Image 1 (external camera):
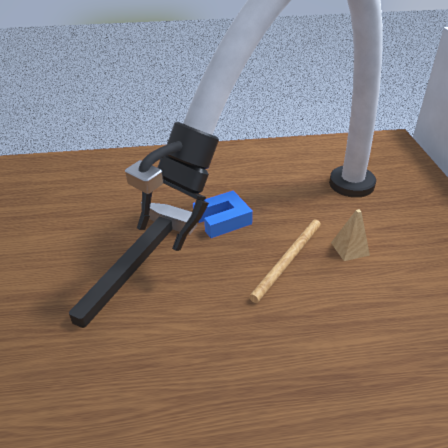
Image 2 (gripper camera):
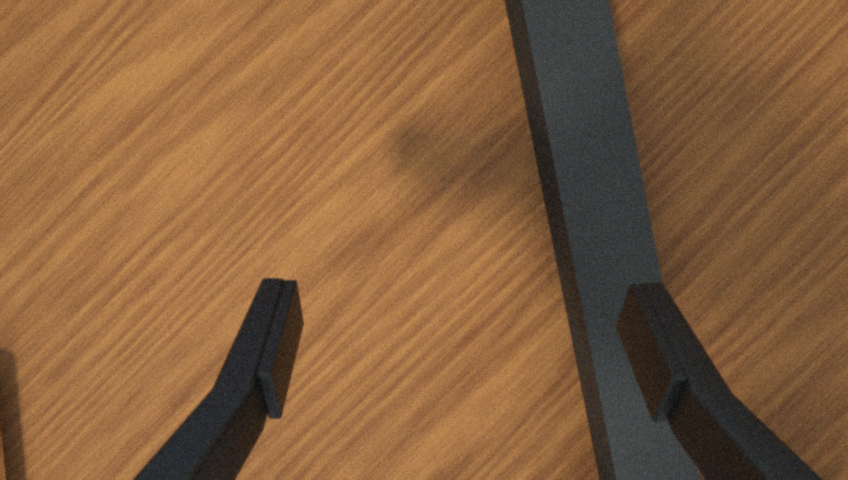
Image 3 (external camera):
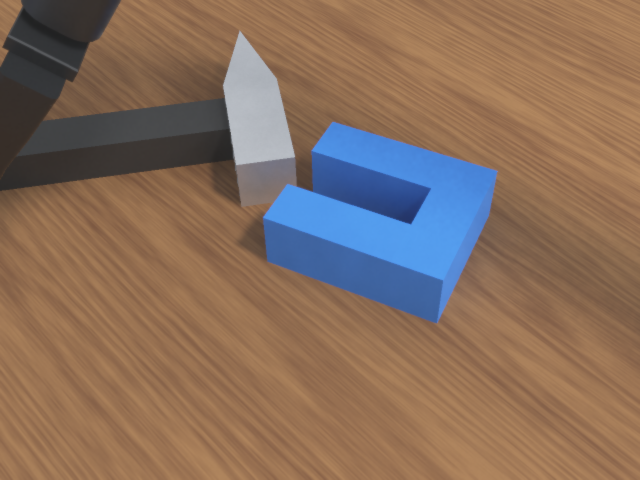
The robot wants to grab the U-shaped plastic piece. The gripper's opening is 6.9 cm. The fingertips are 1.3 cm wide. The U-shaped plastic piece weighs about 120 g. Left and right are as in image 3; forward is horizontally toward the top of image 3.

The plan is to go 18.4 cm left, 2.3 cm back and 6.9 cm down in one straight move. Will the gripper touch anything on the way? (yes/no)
yes
